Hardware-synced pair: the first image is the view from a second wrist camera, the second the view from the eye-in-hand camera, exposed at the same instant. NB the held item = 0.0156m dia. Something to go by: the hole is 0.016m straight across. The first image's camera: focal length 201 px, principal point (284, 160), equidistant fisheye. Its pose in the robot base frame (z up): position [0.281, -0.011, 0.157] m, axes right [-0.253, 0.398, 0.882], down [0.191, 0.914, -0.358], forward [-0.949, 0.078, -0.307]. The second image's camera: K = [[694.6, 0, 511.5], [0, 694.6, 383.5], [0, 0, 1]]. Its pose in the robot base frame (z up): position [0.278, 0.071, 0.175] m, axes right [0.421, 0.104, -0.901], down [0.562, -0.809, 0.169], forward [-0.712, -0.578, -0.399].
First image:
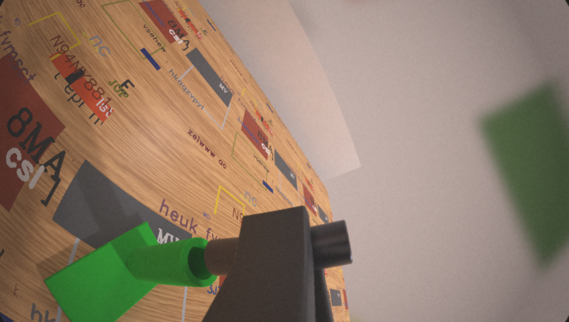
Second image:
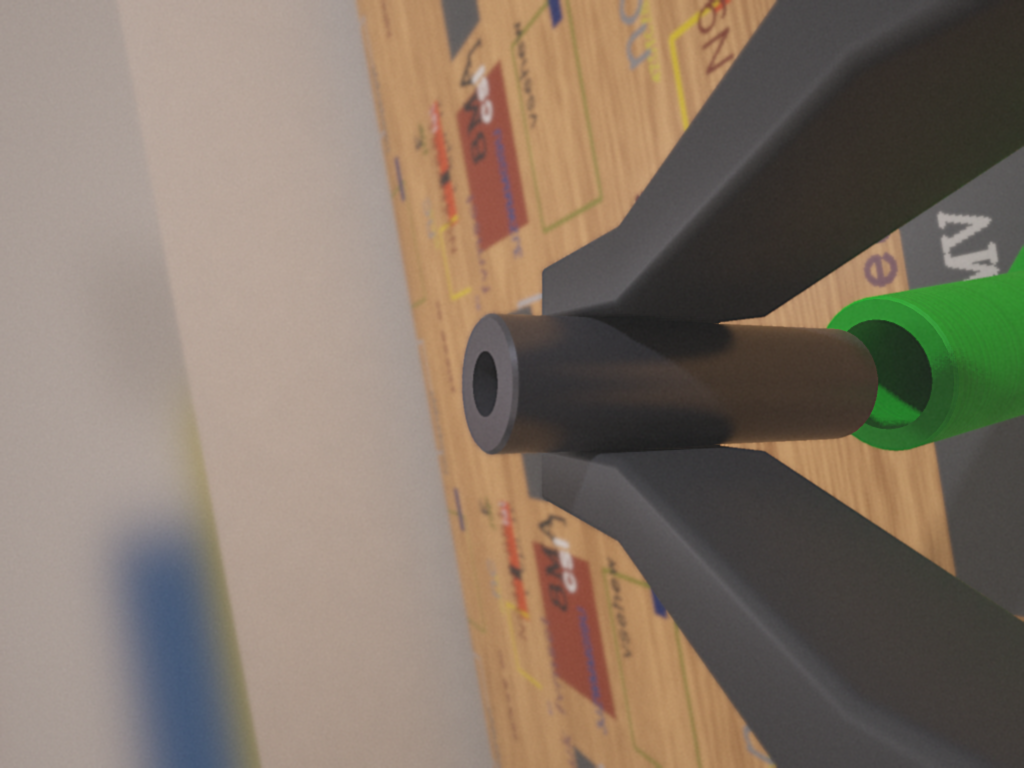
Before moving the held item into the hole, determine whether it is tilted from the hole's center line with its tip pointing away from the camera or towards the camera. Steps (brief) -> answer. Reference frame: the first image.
If it were straight, the held item would be seen about 46° from end-on
It's seen about 54° from end-on
Its rear end leans 54 - 46 = 8° away from the camera, so its tip points towards the camera
So: Towards
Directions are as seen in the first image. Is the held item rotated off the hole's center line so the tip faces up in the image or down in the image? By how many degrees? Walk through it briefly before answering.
Tip at (216, 257)
50 mm back along its center line: (342, 242)
If it were straight, that would be at (338, 231)
The difference has a component of 12.5 px down in the image
At about 3.03 px/mm, that's 12.5 / 3.03 = 4.1 mm
Its rear end leans asin(4.1 / 50) = 5° that way, so its tip points up in the image
So: Up, 5°
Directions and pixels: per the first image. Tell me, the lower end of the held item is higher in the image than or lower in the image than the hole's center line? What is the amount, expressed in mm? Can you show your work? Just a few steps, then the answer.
Tip at (216, 257), hole at (202, 262)
Gap along the axis ≈ 8.3 mm
Pushed straight in, it lands at (202, 258)
Its miss has a component of 3.0 px up in the image
Scale that way ≈ 2.26 px/mm
Offset = 3.0 / 2.26 = 1.3 mm
So: Higher, 1.3 mm
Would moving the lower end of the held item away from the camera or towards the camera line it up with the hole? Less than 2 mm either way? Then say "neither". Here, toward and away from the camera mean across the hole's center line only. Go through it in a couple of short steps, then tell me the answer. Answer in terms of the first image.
The first image: tip at (216, 257), hole at (202, 262)
The second image: tip at (828, 384), hole at (878, 374)
Let g be the gap along the axis, d the offset away from the first image's camera, and s the offset downward in the first image
s ≈ -1.3 mm
In the first image it looks 6.0 mm out along the axis: 0.66 g + 0.75 d + 0.01 s = 6.0
In the second image it looks -0.4 mm across the axis (down is positive): -0.97 d - 0.25 s = -0.4
Solving: g = 8.3 mm, d = 0.7 mm
So: neither
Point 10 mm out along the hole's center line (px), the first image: (218, 260)
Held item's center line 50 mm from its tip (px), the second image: (502, 384)
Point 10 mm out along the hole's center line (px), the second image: (828, 386)
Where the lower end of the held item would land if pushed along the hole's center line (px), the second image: (869, 374)
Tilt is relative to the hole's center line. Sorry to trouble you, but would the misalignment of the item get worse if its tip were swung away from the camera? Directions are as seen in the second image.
Yes
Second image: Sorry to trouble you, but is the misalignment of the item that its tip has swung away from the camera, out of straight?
Yes
